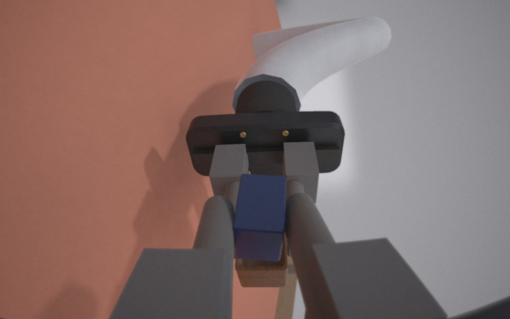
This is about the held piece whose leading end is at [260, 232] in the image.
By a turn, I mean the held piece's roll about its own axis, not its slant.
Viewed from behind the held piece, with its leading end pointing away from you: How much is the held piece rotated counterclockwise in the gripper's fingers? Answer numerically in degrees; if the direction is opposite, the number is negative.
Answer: -7.8
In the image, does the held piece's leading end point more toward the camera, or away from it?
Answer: away
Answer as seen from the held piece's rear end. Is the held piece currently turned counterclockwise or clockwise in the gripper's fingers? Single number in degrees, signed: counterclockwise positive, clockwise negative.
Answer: -7.8
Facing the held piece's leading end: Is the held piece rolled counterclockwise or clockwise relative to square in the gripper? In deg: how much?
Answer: counterclockwise, 7.8°
